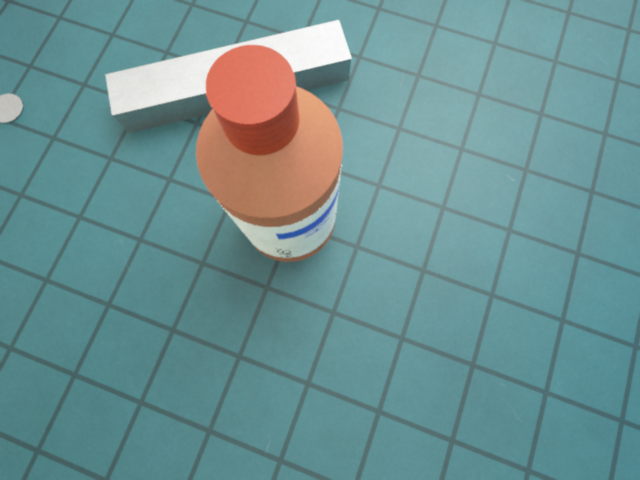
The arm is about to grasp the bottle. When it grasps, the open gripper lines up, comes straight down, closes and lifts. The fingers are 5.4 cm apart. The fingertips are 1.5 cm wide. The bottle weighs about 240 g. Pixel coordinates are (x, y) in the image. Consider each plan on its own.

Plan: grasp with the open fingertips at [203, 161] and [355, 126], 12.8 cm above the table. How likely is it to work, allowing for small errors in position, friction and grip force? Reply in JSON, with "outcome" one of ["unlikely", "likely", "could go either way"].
{"outcome": "could go either way"}

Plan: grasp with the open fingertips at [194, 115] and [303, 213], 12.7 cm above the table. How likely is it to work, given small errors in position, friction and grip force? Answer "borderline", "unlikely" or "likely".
unlikely

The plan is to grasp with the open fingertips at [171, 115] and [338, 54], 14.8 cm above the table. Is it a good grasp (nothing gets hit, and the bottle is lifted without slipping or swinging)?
No
